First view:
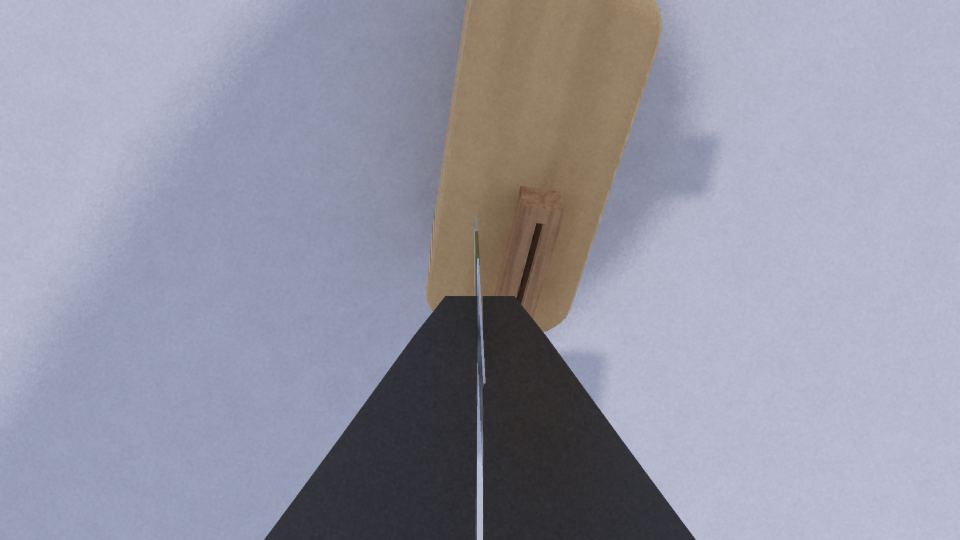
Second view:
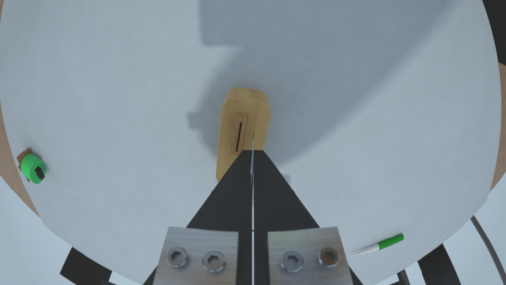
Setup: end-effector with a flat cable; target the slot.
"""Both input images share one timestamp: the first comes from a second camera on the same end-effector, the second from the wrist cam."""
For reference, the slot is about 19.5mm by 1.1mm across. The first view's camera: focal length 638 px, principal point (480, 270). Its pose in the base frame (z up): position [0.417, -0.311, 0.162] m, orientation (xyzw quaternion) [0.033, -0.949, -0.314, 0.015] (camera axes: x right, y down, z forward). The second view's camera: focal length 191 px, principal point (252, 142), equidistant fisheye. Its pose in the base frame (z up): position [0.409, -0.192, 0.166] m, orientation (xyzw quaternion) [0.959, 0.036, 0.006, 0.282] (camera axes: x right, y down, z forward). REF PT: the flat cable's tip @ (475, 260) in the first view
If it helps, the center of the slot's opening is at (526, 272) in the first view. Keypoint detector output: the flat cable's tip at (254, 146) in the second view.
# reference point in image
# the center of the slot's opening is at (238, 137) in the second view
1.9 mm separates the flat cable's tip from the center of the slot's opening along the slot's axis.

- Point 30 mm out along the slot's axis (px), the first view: (542, 410)
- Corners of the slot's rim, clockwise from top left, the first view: (536, 224), (543, 225), (518, 316), (512, 315)
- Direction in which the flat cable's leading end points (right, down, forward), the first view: [-0.04, -0.69, 0.73]
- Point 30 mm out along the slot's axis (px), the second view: (233, 174)
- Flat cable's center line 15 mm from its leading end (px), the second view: (253, 160)
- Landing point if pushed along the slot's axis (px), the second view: (254, 144)
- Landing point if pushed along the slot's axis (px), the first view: (475, 253)
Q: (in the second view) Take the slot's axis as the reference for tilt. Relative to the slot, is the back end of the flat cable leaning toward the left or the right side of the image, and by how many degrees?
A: Toward the left side, 2.2 degrees
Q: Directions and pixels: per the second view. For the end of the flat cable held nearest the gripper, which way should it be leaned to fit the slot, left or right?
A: right
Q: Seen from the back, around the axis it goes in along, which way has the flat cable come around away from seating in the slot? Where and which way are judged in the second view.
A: Counterclockwise
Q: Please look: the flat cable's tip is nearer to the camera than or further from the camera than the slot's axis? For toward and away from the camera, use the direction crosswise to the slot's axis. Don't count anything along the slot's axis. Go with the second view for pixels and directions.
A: Further
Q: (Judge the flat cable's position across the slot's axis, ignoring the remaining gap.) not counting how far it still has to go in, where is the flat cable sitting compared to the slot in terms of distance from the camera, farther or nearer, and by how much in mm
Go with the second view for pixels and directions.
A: farther, 3 mm
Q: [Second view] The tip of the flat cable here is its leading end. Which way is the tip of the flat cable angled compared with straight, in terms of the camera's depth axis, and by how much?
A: Away from the camera, 6.7°
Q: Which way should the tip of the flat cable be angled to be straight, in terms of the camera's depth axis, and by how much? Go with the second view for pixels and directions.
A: Toward the camera, 6.7°
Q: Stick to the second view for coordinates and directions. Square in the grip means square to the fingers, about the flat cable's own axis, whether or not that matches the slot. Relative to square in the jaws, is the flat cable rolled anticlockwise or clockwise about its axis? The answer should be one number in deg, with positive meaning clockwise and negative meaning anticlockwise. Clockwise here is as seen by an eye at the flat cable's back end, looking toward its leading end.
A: 0.2
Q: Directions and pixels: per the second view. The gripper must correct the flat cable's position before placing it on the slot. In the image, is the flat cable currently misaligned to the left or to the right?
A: To the right
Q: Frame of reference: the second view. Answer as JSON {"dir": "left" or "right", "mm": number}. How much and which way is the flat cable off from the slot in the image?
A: {"dir": "right", "mm": 9}
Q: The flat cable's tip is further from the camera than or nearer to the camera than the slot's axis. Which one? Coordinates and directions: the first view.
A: Nearer
